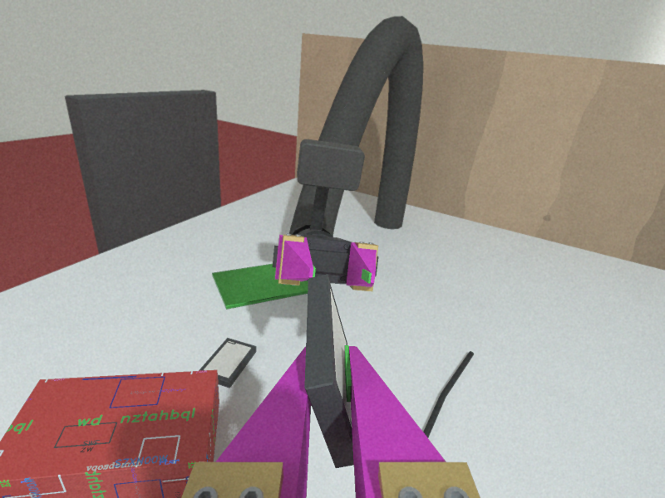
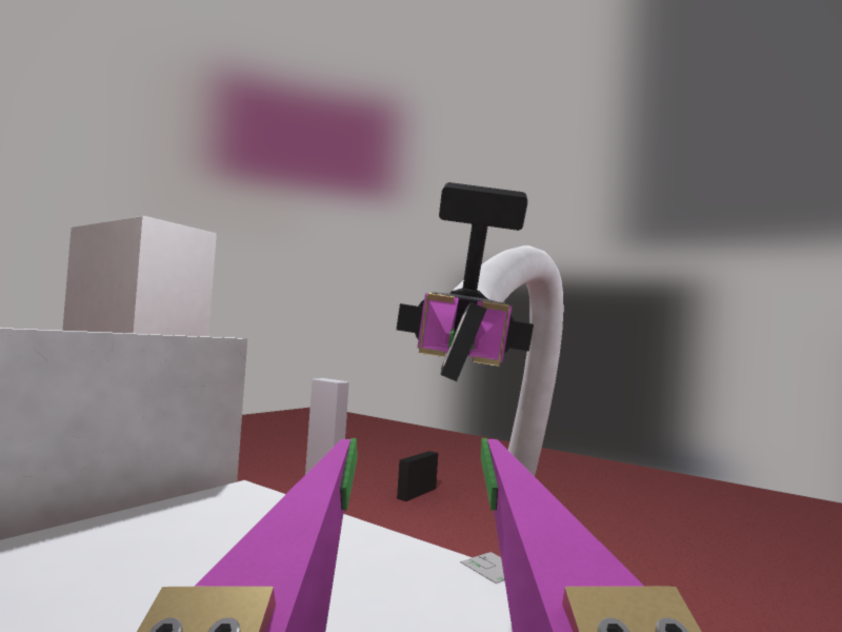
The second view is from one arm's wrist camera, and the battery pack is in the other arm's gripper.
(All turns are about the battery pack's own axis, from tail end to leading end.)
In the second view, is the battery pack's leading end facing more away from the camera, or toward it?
Toward
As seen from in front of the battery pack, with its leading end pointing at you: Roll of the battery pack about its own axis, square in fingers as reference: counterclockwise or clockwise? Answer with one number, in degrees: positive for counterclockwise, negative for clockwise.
-14
